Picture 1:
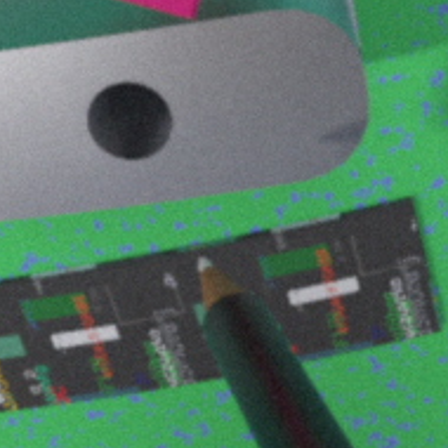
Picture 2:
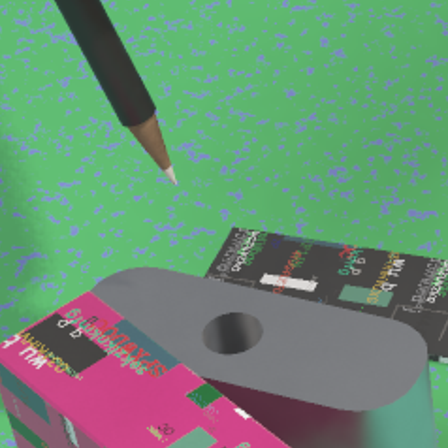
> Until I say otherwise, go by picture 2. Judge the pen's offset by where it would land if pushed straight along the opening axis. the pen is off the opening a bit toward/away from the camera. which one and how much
away, 12 mm
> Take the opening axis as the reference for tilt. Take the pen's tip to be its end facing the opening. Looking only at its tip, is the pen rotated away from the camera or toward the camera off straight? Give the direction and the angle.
Toward the camera, 7°
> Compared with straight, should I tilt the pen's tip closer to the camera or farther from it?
Farther from the camera.
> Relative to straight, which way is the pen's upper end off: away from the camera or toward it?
Its upper end is off away from the camera.
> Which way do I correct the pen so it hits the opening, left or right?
right
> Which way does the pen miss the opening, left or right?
left
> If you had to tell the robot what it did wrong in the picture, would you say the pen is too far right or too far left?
I'd say it's too far left.
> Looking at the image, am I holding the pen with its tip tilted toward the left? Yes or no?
No
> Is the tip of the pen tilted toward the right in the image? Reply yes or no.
yes
